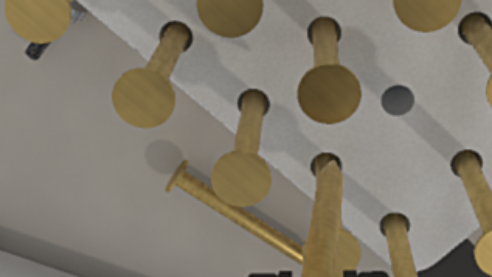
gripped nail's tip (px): (333, 161)
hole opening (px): (397, 100)
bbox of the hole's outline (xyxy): [381, 85, 414, 115]
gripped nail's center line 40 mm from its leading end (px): (319, 265)
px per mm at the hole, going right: 4.1
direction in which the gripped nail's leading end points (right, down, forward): [0.13, -0.38, 0.91]
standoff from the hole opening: 2.4 cm
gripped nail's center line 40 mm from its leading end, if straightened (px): (341, 266)
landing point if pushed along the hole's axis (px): (329, 118)
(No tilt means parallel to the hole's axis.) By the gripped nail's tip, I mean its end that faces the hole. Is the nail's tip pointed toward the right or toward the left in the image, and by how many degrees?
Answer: Toward the right, 5°
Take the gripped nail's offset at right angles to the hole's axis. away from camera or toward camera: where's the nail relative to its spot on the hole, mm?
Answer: away from camera, 1 mm
